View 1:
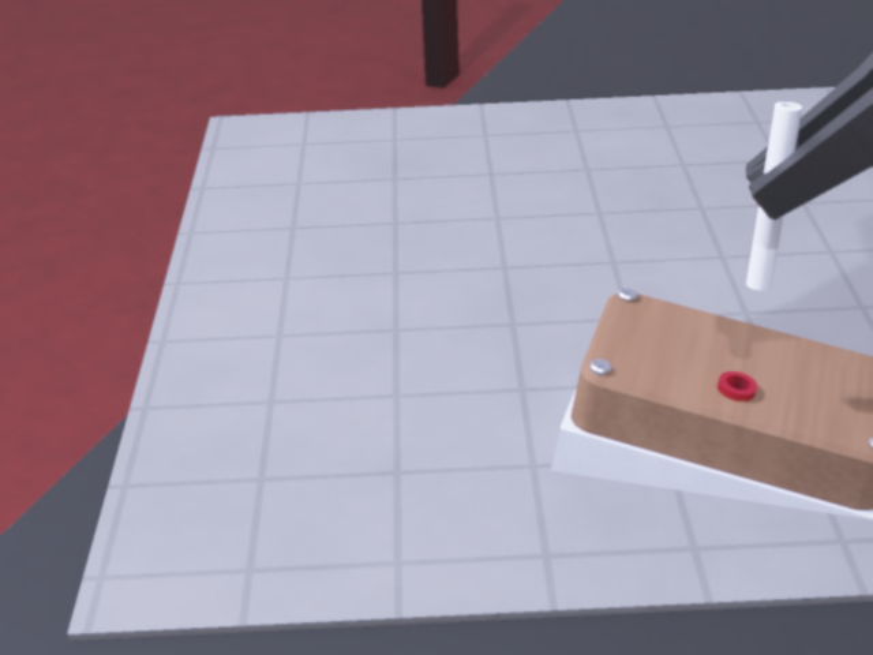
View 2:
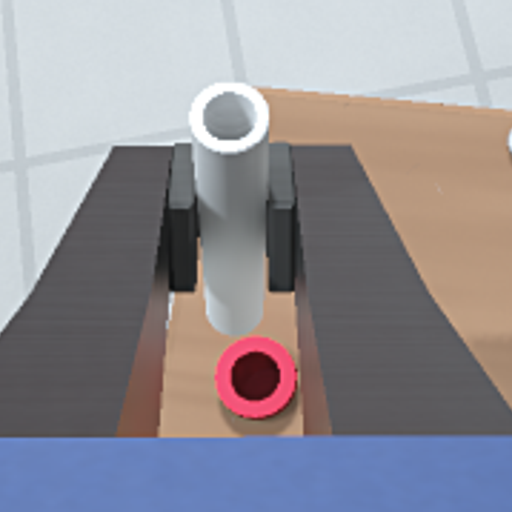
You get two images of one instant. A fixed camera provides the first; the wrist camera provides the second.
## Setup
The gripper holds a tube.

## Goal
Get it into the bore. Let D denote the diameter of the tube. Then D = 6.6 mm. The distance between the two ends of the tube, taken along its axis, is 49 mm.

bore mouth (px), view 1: [738, 382]
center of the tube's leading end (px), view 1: [759, 285]
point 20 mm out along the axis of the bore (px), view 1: [756, 323]
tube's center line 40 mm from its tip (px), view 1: [782, 141]
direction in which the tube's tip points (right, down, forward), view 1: [-0.05, 0.90, 0.44]
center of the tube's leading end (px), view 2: [234, 308]
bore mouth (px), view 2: [255, 376]
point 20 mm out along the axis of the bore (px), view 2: [232, 345]
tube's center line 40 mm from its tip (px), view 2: [230, 163]
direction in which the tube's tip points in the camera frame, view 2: [0.01, 0.41, 0.91]
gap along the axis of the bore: 31 mm
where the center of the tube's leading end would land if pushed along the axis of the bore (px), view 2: [269, 360]
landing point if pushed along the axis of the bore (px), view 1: [730, 377]
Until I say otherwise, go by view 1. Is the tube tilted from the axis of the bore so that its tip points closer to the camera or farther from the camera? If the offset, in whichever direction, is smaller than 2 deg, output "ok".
closer
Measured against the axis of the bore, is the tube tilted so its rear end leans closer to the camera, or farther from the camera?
farther
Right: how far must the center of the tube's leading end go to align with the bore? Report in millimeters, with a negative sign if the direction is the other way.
2
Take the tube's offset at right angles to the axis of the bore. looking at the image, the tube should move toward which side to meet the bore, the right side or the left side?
the right side
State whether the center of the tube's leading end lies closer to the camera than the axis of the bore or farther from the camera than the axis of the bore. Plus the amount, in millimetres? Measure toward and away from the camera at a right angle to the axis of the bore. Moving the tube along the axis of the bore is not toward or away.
farther, 1 mm
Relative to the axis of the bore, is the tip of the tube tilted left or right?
right
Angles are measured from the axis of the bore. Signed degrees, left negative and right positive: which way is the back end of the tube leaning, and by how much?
-7°
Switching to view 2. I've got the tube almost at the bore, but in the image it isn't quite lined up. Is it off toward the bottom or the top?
top
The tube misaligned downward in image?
No
